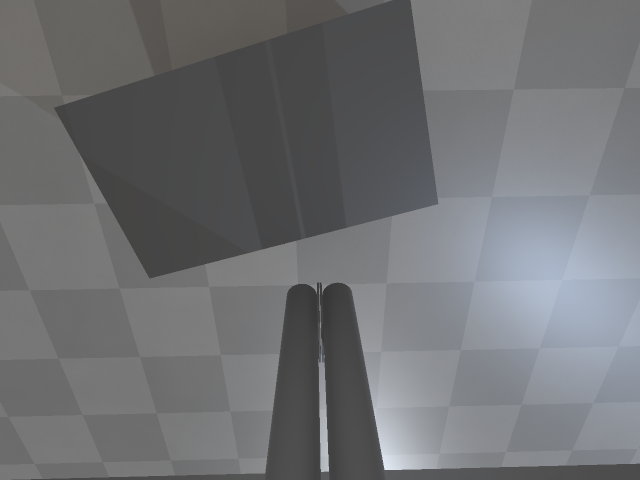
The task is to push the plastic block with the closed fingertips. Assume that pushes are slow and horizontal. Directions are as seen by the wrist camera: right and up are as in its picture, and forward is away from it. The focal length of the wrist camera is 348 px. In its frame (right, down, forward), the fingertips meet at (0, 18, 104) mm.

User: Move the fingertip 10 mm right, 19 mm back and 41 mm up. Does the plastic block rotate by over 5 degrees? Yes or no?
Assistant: Yes

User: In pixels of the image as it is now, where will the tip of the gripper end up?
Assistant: (361, 147)

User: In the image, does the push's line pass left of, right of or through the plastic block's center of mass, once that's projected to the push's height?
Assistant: Right of it

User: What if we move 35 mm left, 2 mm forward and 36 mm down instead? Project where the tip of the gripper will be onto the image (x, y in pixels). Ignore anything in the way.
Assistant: (203, 416)
